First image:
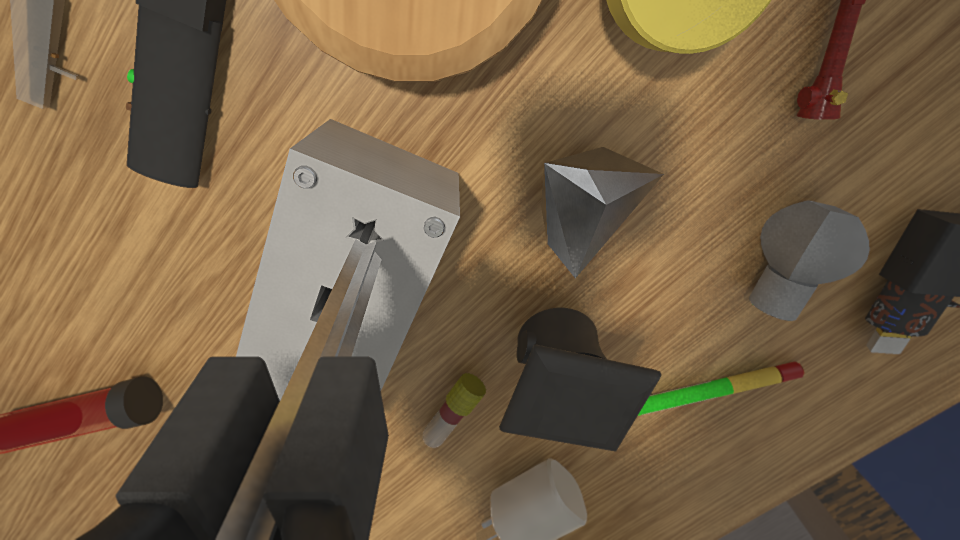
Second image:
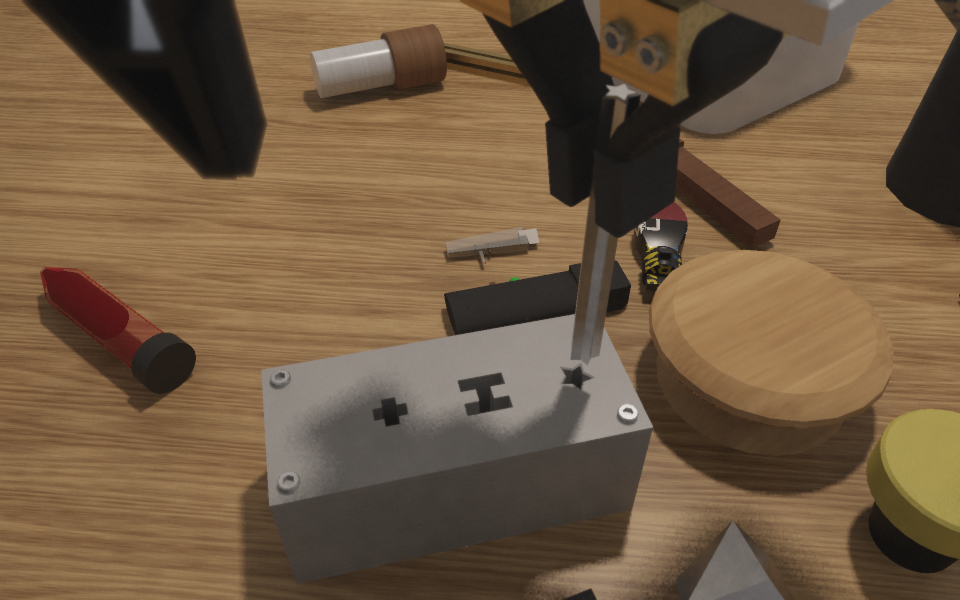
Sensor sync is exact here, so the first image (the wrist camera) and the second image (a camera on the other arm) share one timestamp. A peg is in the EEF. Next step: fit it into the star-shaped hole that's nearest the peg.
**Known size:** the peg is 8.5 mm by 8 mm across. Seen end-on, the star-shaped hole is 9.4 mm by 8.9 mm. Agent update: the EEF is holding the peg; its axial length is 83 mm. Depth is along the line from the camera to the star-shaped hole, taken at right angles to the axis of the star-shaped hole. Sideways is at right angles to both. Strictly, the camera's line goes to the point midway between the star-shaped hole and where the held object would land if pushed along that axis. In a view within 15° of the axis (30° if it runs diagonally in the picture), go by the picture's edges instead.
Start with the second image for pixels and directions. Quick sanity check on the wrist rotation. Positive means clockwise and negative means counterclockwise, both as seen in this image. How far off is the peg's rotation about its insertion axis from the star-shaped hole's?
3°
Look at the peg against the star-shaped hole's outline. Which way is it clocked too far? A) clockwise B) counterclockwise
A
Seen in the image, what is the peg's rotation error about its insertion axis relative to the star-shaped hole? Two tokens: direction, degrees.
clockwise 3
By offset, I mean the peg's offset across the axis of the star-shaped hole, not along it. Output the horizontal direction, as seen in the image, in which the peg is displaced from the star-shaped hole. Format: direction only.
right
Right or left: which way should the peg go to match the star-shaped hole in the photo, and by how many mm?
Left, 1 mm
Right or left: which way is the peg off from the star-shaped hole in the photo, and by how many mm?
Right, 1 mm
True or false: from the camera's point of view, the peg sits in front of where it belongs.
True
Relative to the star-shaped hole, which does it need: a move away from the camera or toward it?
away
